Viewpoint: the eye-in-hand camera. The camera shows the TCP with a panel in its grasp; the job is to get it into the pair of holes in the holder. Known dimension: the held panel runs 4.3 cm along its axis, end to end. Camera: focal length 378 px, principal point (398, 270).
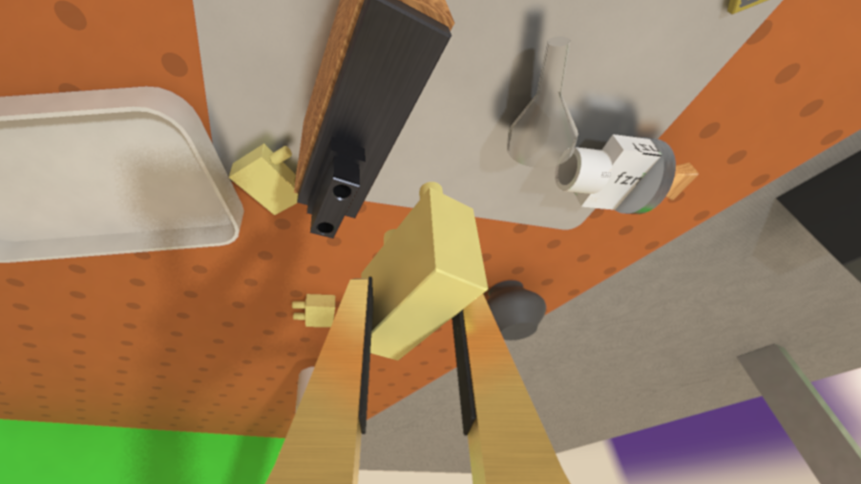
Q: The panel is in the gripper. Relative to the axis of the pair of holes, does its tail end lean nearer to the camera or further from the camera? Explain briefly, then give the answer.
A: Leading end at (411, 214)
30 mm back along its center line: (413, 285)
If it were straight, that would be at (421, 288)
The difference has a component of 3.1 px nearer to the camera
At about 2.03 px/mm, that's 3.1 / 2.03 = 1.5 mm
Its tail end leans asin(1.5 / 30) = 3° that way, so its leading end points further from the camera
So: nearer
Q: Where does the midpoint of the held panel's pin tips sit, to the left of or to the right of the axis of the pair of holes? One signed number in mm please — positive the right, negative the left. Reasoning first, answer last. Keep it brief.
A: Leading end at (411, 214), pair of holes at (333, 211)
Gap along the axis ≈ 30.3 mm
Pushed straight in, it lands at (403, 158)
Its miss has a component of 72.0 px to the right
Scale that way ≈ 2.47 px/mm
Offset = 72.0 / 2.47 = 29.1 mm
So: +29.1
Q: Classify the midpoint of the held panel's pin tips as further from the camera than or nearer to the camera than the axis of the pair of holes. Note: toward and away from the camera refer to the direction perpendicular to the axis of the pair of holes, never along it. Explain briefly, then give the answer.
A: Leading end at (411, 214), pair of holes at (333, 211)
Gap along the axis ≈ 30.3 mm
Pushed straight in, it lands at (403, 158)
Its miss has a component of 51.6 px nearer to the camera
Scale that way ≈ 1.93 px/mm
Offset = 51.6 / 1.93 = 26.7 mm
So: nearer
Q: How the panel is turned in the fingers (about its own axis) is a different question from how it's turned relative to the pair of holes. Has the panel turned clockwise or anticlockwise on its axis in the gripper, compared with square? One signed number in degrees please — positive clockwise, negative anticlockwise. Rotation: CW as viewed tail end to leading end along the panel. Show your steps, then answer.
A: Across its leading end, its midline runs from (402, 210) to (420, 218)
Square in the fingers, that would run from (400, 214) to (421, 214)
So it's rolled about 29° clockwise
So: +29
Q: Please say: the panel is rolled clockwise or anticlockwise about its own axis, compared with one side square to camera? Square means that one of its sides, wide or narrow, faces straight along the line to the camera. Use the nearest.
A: clockwise
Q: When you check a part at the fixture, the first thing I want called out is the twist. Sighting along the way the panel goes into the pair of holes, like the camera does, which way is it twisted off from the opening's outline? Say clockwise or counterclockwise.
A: clockwise
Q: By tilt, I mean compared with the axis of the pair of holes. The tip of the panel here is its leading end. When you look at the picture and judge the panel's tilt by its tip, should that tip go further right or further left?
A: The tip should go further left.
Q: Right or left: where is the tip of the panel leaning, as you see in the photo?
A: right
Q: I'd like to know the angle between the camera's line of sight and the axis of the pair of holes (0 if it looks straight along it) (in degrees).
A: 44°
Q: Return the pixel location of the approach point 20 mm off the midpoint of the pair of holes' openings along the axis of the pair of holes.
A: (332, 246)
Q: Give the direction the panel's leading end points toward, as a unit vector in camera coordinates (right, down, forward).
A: [0.01, -0.76, 0.65]
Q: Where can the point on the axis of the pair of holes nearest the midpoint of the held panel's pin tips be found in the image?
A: (331, 266)
